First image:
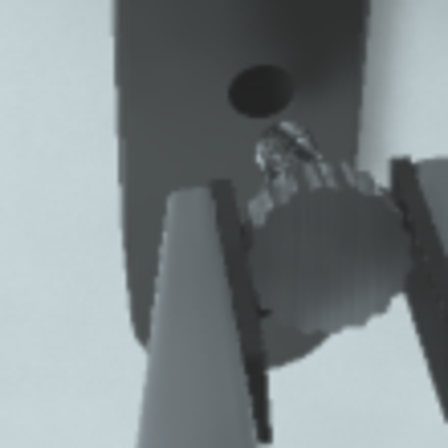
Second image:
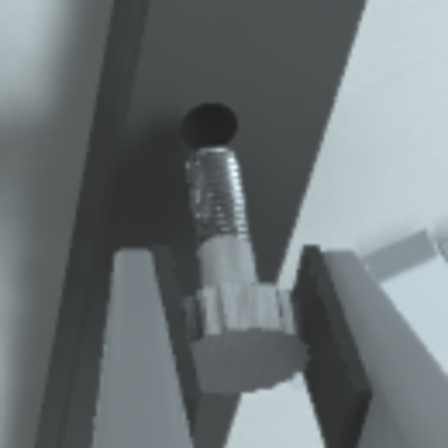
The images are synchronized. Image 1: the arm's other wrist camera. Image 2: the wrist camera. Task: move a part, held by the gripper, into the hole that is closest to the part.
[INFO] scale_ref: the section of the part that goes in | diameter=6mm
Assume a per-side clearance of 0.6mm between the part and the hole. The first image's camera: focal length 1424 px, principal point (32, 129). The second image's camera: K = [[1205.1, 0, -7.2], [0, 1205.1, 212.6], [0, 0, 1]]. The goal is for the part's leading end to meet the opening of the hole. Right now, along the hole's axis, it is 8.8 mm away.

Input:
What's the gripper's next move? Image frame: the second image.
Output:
Tilt the part's back end 6 degrees right and 15 degrees to the near side, pivoting on its tip. Move the part 0.001 m right and 0.001 m to the far side. Then guide it straight in.
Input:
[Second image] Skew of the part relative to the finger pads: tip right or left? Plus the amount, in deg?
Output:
0 degrees
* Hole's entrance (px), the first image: (261, 91)
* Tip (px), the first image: (284, 147)
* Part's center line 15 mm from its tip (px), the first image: (307, 206)
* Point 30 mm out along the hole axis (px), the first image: (308, 284)
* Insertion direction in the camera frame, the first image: [-0.02, -0.60, 0.80]
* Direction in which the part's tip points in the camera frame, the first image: [0.02, -0.36, 0.93]
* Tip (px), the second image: (212, 162)
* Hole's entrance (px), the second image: (208, 127)
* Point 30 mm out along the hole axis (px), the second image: (254, 286)
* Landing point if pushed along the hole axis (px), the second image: (200, 121)
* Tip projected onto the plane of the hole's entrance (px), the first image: (272, 96)
